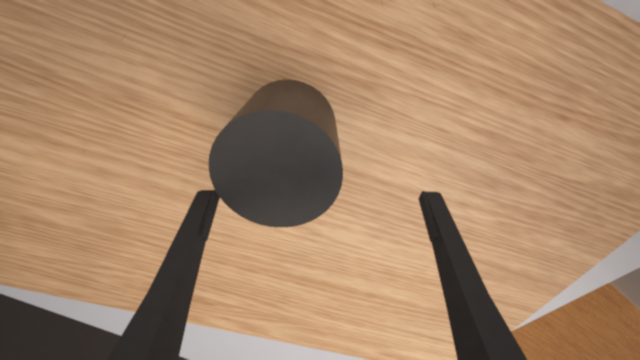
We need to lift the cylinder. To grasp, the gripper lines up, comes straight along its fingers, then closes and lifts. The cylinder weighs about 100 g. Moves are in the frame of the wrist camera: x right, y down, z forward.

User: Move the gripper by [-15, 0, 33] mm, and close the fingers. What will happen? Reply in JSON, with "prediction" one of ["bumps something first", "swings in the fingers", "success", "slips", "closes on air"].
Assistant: {"prediction": "closes on air"}
